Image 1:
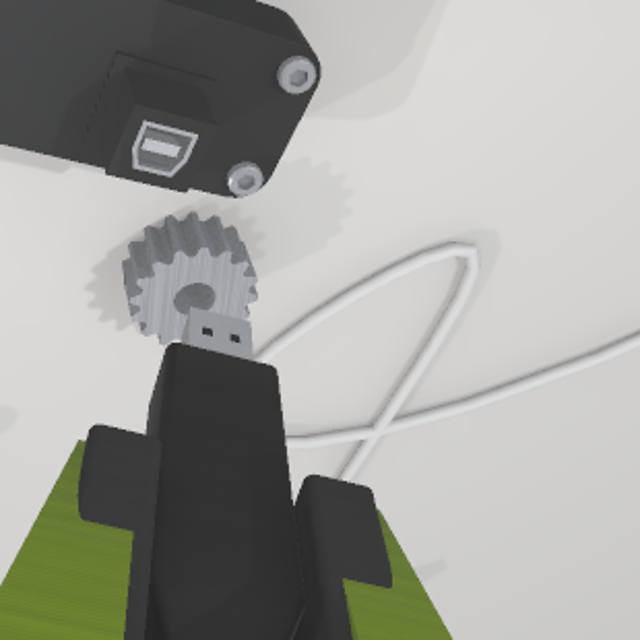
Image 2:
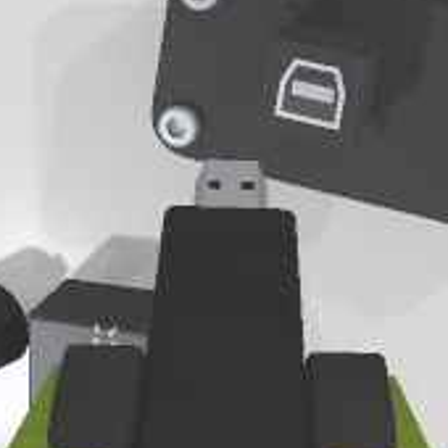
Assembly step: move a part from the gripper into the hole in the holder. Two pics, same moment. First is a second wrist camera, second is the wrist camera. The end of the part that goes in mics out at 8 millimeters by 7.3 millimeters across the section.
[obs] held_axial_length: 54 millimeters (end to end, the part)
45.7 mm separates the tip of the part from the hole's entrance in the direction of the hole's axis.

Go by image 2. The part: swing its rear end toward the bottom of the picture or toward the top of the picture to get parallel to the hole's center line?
up
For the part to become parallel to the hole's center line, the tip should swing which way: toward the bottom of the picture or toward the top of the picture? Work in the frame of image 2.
down
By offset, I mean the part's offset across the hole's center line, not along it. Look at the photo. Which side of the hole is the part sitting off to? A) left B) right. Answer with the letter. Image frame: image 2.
B
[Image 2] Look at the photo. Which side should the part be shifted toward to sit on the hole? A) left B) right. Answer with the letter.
A
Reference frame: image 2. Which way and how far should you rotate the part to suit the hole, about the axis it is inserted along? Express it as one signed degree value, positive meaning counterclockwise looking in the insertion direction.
-6°
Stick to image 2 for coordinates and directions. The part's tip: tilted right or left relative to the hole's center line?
left
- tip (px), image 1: (213, 337)
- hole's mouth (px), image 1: (161, 150)
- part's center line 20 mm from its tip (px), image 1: (212, 427)
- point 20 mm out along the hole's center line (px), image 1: (182, 220)
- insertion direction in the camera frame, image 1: [-0.21, -0.58, 0.79]
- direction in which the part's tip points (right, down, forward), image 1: [0.00, -0.36, 0.93]
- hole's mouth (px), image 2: (311, 93)
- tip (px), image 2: (231, 188)
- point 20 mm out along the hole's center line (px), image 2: (279, 127)
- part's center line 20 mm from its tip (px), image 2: (227, 292)
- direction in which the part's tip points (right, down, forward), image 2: [0.00, -0.40, 0.92]
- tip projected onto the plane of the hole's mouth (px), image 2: (316, 94)
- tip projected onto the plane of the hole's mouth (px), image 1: (157, 149)
